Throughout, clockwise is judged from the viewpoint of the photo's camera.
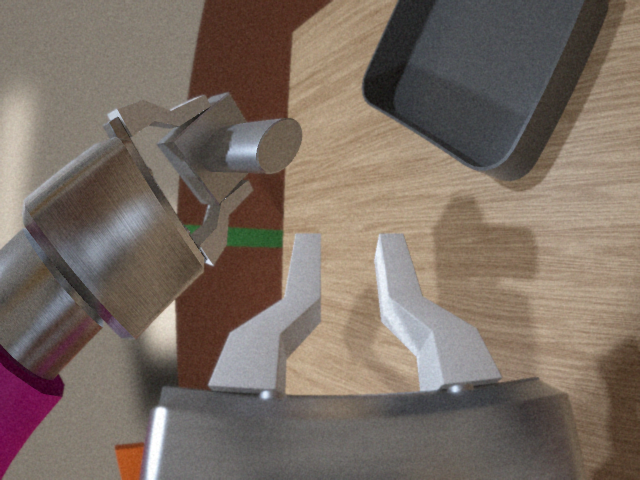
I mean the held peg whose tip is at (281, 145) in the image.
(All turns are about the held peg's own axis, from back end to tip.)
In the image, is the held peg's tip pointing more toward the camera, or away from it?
Toward
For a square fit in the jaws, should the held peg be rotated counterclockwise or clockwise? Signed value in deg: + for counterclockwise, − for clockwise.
-8
